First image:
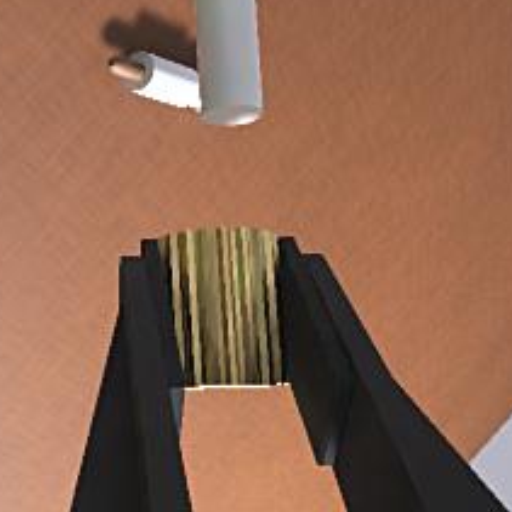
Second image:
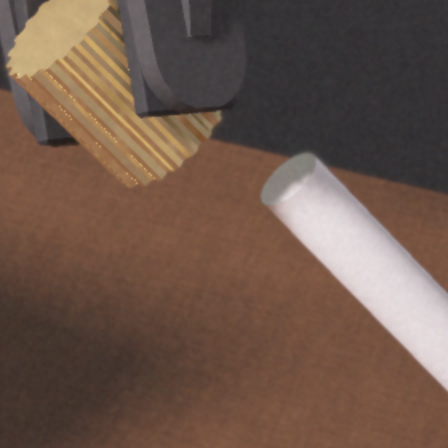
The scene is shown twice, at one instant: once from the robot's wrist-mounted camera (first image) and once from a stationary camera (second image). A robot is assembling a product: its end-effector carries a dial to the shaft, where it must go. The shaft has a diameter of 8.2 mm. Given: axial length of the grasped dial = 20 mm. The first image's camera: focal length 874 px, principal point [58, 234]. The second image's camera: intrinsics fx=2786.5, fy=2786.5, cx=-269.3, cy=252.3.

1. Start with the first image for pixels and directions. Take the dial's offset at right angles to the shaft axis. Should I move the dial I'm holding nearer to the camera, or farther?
I should move it nearer.
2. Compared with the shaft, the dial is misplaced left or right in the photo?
Left
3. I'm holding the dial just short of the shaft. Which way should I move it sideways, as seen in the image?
Right.
